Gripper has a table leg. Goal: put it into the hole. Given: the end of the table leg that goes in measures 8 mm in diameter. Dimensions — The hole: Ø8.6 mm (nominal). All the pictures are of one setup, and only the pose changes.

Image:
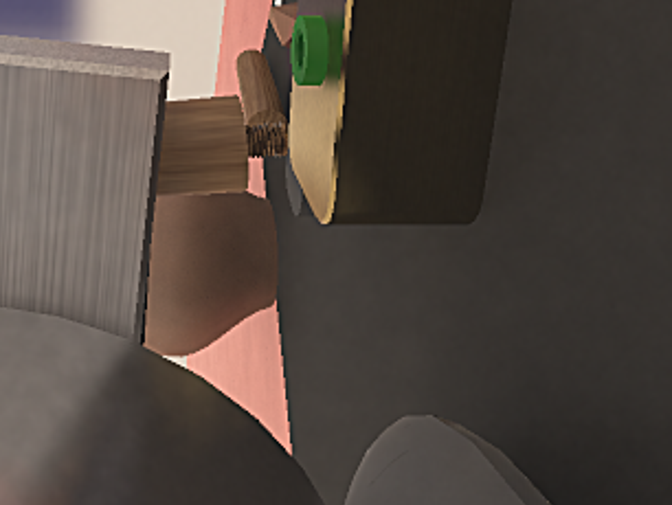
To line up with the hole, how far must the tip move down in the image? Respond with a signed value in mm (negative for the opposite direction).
-20.1
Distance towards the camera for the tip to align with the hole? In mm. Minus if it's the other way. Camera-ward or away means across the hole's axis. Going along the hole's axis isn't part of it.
6.5
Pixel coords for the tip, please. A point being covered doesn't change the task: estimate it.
(284, 138)
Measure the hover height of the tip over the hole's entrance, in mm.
1.8 mm

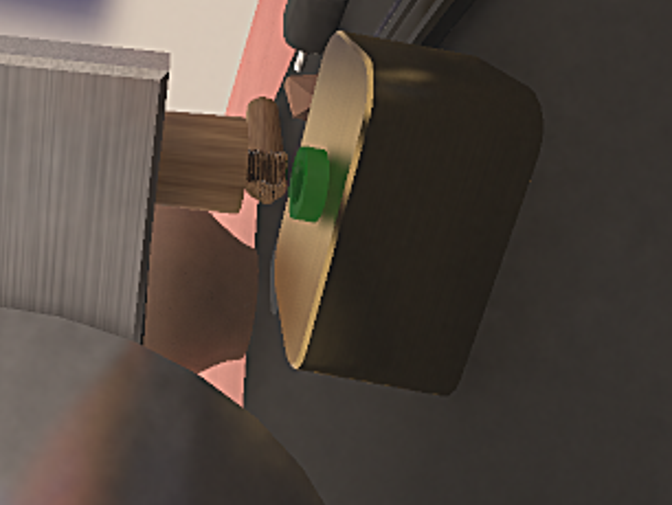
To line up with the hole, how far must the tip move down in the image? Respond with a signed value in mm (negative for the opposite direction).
2.2
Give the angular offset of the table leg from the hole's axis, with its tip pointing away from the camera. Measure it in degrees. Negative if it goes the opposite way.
1
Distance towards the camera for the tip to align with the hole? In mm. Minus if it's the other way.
9.1
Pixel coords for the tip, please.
(284, 169)
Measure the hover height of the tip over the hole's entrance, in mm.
1.5 mm

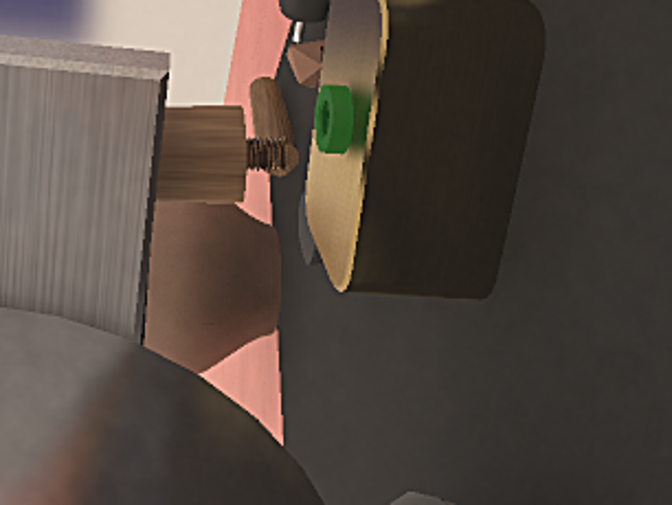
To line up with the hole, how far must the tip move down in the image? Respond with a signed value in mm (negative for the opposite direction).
-8.7
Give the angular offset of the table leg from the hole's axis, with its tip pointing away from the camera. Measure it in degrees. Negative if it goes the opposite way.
-1
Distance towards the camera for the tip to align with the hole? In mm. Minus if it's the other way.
1.7
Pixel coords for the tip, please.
(285, 153)
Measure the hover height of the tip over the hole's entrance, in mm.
7.9 mm

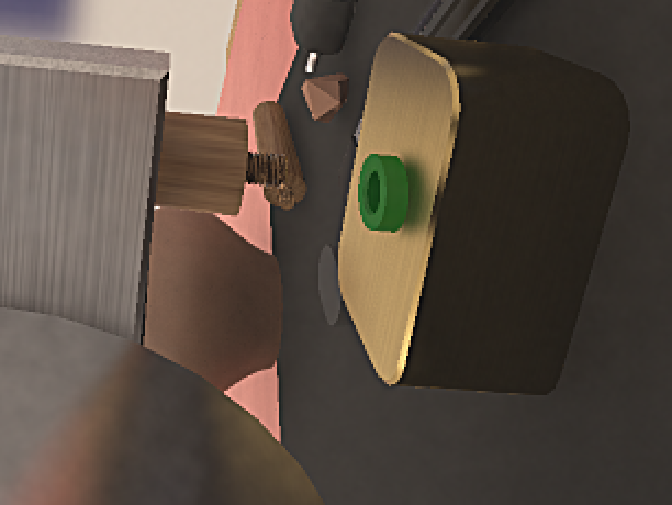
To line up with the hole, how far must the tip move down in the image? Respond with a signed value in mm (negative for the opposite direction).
2.6
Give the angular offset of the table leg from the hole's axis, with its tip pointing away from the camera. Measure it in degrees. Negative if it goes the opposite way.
-2
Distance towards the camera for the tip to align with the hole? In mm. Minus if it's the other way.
12.5
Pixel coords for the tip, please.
(284, 171)
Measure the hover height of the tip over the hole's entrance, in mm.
15.8 mm

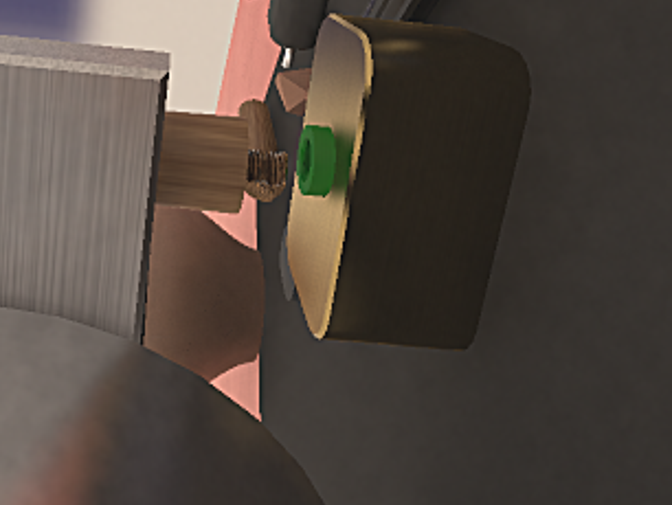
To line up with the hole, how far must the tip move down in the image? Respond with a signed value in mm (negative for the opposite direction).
-2.7
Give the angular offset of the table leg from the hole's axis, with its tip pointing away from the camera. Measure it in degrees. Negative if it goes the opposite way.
0
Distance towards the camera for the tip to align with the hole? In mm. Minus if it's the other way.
4.0
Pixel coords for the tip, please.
(284, 169)
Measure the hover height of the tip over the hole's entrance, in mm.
3.8 mm
